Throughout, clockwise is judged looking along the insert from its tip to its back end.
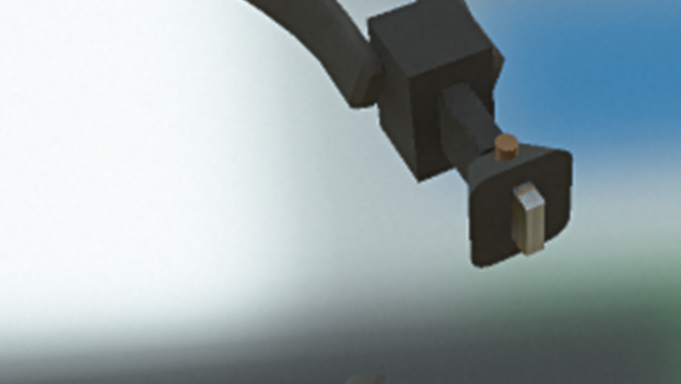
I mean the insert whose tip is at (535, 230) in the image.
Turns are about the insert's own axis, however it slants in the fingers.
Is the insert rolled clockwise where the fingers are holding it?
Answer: No
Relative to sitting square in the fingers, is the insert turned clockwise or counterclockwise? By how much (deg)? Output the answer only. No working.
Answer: Counterclockwise, 22.3°
